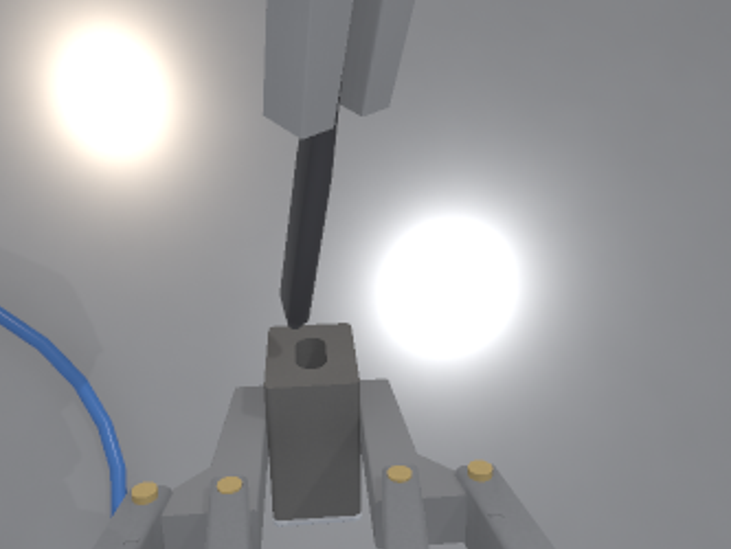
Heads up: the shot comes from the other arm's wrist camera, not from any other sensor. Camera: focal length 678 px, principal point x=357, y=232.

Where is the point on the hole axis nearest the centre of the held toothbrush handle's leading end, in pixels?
x=309, y=320
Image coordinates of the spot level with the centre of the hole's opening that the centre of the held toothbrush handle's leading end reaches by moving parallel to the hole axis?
x=294, y=349
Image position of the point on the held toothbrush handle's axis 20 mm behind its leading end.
x=301, y=251
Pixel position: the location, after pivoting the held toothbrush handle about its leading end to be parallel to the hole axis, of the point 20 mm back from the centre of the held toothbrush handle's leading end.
x=288, y=237
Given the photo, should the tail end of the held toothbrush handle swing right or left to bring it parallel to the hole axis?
left
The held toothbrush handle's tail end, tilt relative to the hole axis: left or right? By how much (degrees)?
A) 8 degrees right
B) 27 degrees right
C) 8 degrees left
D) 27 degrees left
A
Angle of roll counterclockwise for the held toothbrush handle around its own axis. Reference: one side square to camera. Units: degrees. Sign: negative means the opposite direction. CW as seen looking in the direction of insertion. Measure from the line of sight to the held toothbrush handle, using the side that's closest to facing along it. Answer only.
+18
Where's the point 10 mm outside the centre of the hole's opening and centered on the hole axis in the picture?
x=309, y=314
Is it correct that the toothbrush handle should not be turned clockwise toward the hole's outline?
No
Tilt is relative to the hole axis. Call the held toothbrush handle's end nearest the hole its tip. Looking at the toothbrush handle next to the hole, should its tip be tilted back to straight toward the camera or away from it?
Its tip should be tilted back toward the camera.
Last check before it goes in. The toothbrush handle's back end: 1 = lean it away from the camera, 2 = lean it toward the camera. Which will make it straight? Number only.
1
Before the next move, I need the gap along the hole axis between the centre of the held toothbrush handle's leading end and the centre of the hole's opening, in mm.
8.5
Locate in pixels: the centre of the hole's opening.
x=310, y=352
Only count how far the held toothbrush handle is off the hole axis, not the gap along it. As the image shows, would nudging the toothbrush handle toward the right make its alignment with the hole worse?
No
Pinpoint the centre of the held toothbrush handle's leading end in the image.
x=292, y=317
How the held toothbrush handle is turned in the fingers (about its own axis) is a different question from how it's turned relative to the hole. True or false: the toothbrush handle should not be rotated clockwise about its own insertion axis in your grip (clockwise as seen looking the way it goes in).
True
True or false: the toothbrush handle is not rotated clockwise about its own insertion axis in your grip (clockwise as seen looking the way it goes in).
False
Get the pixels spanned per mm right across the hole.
4.3
